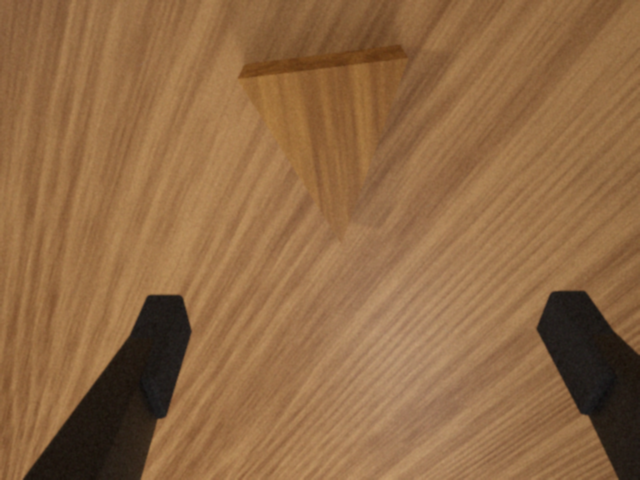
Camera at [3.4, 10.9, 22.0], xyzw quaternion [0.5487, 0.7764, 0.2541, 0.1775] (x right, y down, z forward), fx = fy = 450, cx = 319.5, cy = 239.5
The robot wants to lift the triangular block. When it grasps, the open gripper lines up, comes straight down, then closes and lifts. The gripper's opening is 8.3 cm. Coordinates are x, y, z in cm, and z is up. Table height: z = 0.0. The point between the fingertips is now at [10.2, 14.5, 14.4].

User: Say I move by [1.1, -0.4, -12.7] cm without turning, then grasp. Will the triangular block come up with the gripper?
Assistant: Yes

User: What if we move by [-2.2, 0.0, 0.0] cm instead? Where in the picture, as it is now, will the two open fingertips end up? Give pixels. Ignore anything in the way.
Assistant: [206, 241] and [607, 237]

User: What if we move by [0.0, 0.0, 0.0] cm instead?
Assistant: [186, 313] and [540, 310]
